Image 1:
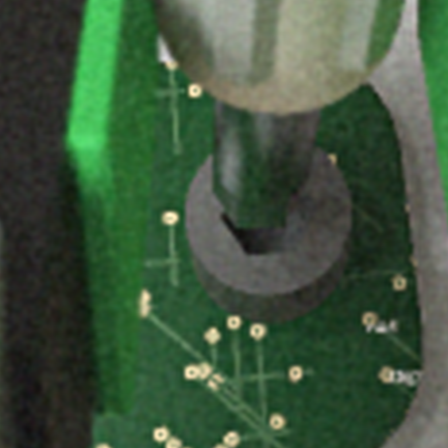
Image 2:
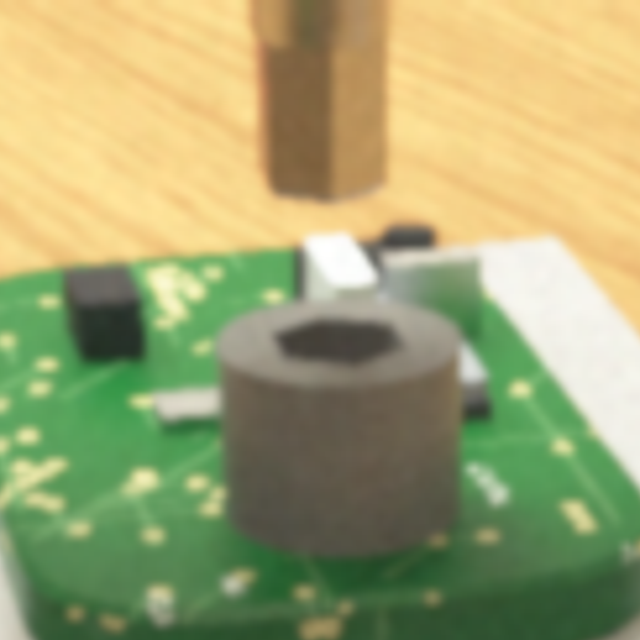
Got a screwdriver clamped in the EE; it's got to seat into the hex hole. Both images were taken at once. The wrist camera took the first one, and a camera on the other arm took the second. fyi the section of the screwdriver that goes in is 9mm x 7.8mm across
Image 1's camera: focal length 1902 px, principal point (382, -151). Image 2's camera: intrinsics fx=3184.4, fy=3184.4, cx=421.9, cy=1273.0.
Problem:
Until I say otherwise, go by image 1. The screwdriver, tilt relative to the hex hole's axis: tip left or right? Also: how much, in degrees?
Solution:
3° left
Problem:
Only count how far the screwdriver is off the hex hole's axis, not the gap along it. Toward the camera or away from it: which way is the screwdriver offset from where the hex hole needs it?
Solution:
Toward
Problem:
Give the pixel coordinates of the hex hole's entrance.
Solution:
(268, 211)
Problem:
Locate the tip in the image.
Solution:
(259, 189)
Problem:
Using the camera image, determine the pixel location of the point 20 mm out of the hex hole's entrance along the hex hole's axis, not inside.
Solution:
(266, 148)
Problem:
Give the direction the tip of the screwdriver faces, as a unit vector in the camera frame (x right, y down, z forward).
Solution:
[-0.09, 0.46, 0.88]
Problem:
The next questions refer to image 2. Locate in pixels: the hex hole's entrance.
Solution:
(339, 340)
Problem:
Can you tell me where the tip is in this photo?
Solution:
(322, 184)
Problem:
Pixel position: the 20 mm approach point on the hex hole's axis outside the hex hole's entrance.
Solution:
(333, 32)
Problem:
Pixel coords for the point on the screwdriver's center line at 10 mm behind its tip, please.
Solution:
(320, 28)
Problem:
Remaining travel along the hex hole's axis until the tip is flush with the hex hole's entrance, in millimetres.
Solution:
10 mm
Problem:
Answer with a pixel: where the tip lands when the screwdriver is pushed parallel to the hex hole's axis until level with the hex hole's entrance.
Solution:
(325, 337)
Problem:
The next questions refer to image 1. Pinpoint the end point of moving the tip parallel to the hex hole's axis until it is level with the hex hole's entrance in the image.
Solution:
(260, 219)
